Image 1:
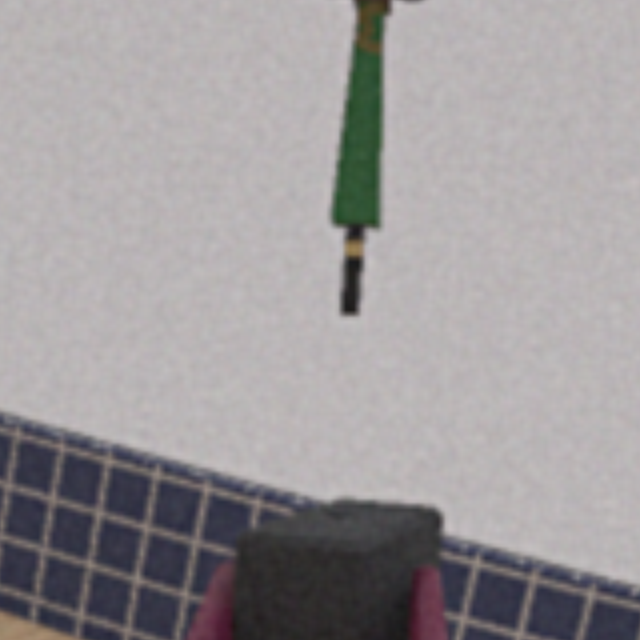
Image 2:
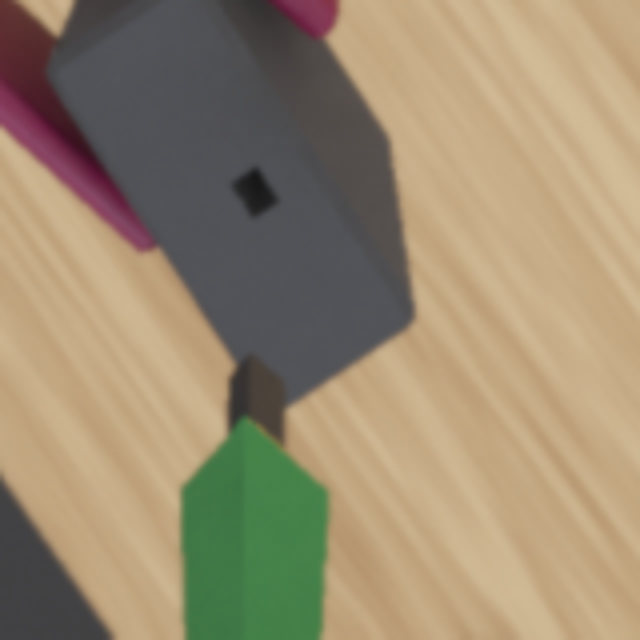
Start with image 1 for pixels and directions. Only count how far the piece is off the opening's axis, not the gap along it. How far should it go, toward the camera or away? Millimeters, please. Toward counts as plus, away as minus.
+1.4 mm

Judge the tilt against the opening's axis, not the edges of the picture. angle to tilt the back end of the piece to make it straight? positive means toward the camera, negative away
+2°

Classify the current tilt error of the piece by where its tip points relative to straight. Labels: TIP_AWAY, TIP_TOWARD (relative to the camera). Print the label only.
TIP_TOWARD

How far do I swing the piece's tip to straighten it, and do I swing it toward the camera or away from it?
2°, away from the camera
